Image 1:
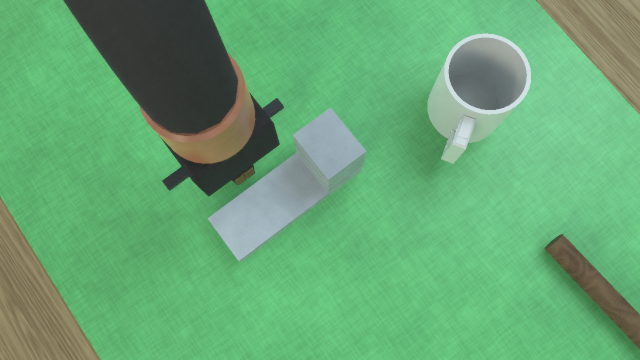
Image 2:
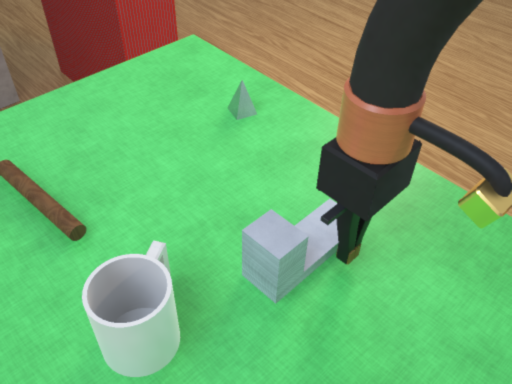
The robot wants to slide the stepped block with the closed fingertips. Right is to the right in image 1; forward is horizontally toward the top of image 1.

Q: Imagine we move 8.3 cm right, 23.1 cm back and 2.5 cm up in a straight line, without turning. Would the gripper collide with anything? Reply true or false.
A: true
